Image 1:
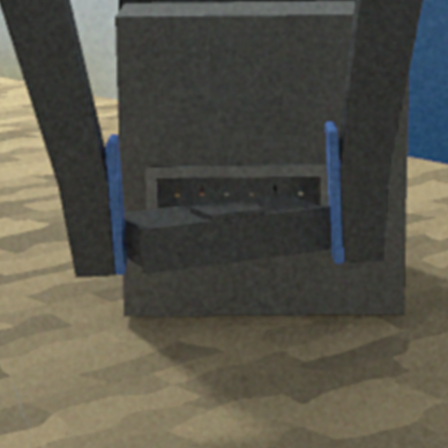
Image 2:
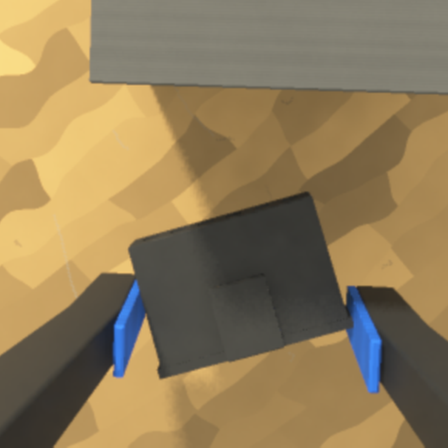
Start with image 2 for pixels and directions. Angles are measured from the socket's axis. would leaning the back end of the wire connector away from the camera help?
yes
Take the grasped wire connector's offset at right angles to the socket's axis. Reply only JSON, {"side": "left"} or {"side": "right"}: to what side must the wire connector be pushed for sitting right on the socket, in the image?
{"side": "right"}
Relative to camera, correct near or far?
Far
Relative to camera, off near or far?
Near
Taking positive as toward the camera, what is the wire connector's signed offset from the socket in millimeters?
+1.2 mm
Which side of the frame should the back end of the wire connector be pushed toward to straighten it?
Left
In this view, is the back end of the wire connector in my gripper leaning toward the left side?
No
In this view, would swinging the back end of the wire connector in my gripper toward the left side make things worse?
No
